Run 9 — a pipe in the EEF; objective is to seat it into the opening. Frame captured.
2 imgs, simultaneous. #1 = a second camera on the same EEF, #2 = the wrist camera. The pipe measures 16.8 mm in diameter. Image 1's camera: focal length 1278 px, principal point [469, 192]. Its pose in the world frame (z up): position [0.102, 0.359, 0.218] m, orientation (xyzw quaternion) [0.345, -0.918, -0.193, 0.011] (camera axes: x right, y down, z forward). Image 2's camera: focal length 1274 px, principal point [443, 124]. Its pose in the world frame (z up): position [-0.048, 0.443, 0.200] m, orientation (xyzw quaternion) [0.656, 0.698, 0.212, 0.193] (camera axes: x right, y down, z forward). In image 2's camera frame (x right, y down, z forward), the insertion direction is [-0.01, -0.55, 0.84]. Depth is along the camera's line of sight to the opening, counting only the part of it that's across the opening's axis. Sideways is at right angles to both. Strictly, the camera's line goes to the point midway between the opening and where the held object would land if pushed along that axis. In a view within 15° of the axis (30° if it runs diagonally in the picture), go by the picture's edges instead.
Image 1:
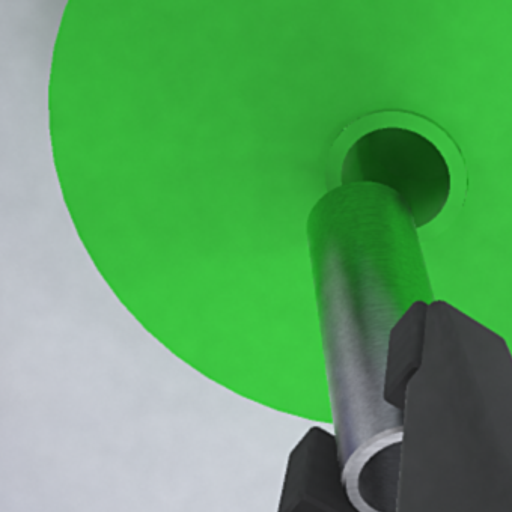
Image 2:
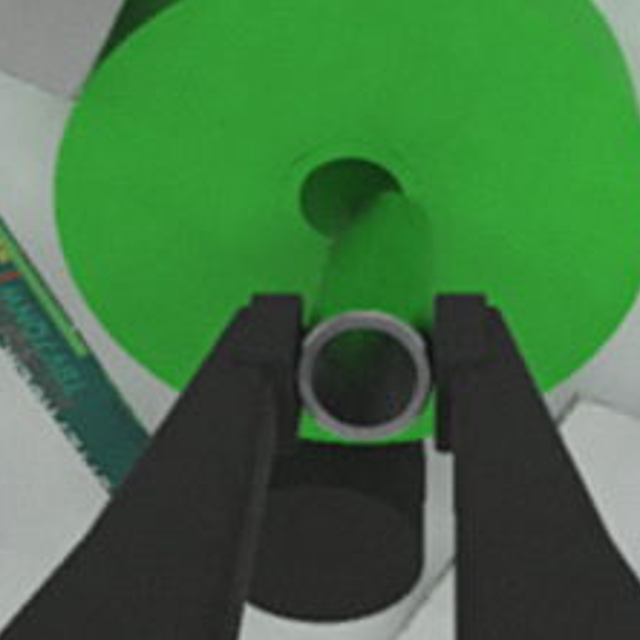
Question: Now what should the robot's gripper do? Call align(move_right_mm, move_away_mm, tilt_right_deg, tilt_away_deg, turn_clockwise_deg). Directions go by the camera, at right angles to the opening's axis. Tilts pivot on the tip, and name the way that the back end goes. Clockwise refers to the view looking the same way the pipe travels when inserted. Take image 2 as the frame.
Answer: align(-5.8, -0.2, 2, 21, 0)
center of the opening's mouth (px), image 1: [395, 180]
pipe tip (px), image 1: [360, 226]
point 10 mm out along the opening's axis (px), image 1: [384, 202]
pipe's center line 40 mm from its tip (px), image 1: [394, 398]
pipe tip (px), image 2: [384, 241]
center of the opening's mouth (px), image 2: [351, 201]
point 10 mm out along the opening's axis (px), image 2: [348, 238]
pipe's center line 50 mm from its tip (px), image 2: [366, 363]
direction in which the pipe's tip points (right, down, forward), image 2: [0.00, -0.21, 0.98]
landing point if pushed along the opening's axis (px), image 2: [386, 204]
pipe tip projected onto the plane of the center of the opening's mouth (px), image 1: [371, 203]

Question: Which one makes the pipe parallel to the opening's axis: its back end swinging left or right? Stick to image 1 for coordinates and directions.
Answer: left

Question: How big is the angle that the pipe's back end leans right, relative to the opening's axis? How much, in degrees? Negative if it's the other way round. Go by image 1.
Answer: 21

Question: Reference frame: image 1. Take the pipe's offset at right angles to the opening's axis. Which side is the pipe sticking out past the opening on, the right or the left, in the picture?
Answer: left
